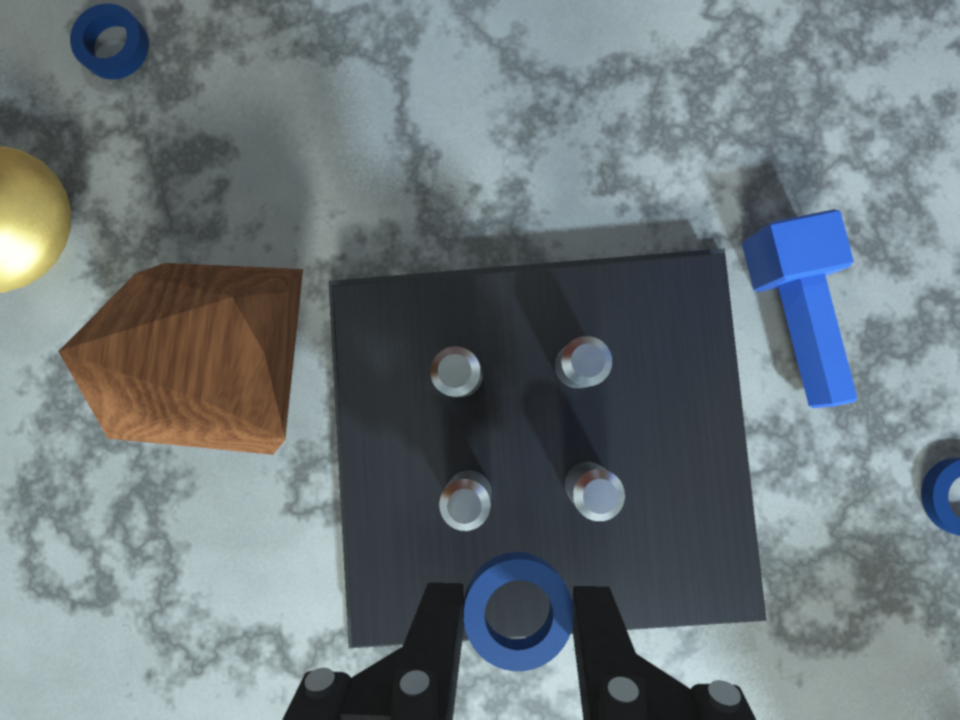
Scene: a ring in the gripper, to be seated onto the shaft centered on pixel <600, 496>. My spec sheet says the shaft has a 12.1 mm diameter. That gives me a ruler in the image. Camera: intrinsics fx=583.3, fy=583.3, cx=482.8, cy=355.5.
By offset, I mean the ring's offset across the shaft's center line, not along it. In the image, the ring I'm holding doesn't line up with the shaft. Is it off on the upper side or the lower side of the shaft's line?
lower

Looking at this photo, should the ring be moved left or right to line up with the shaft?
It should be moved right.

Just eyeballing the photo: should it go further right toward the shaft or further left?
It should go further right.
